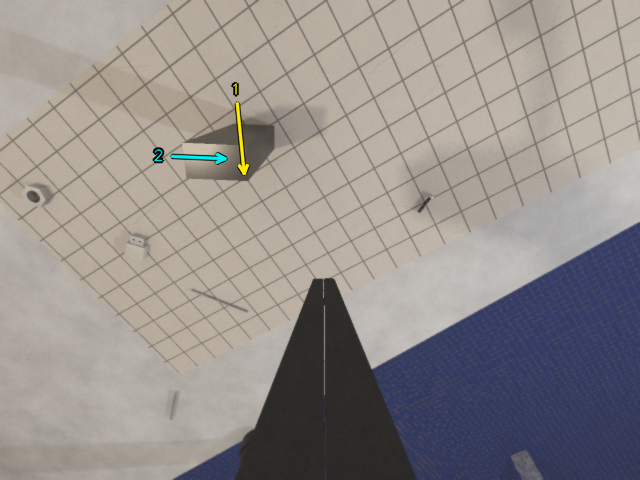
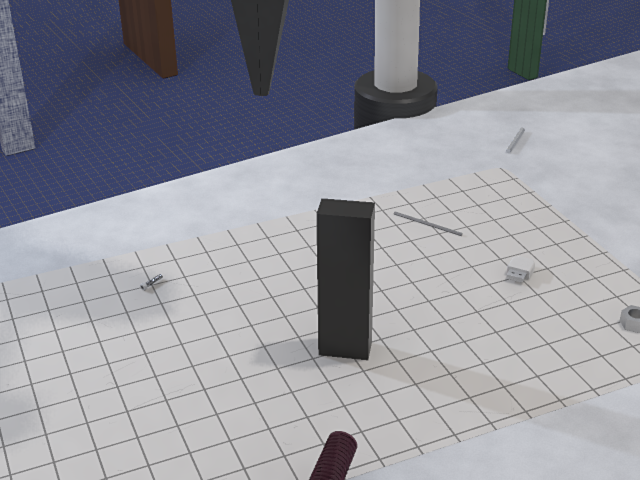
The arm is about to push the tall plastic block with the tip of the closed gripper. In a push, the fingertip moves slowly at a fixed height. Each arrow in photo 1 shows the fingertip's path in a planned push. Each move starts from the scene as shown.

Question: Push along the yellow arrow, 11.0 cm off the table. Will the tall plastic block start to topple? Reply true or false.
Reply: true

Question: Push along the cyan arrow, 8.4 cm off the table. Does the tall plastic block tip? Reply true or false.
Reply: true
